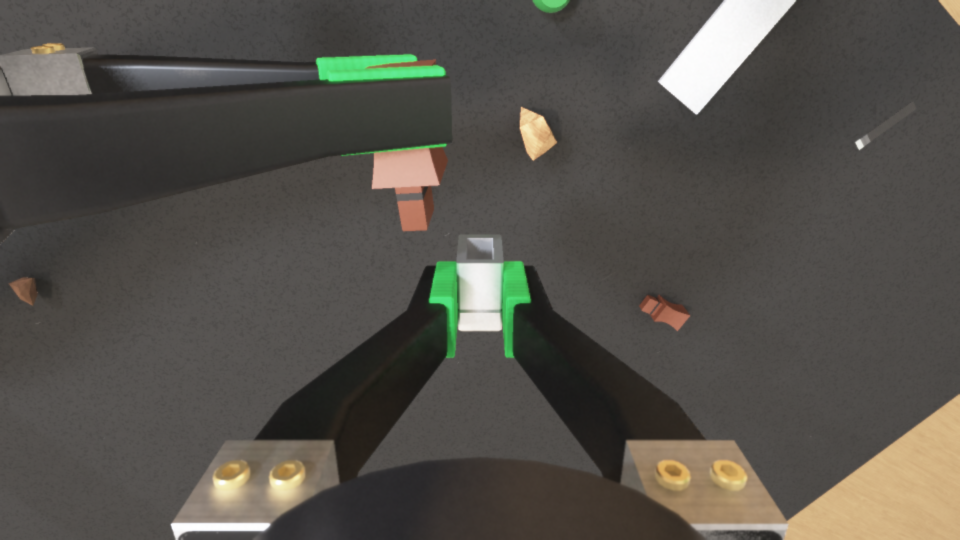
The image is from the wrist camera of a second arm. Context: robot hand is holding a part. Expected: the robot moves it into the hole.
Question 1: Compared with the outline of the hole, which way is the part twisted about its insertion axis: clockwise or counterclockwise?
It's twisted clockwise.
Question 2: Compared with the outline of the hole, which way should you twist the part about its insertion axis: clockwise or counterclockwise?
Twist it counterclockwise.
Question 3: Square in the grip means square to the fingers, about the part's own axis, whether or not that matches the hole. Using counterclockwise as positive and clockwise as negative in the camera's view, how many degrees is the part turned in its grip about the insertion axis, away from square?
-24°
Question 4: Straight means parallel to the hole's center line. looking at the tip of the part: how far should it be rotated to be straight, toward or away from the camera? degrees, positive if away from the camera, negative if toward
-3°
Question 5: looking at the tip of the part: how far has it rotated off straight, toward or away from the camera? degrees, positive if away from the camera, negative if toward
+3°
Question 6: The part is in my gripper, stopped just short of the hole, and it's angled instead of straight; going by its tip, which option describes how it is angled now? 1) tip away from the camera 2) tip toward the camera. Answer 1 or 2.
1
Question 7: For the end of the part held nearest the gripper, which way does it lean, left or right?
left
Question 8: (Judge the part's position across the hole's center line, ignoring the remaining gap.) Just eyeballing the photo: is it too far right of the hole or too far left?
It's too far left.
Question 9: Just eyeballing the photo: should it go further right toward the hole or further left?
It should go further right.
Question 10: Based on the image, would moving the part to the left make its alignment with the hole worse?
Yes
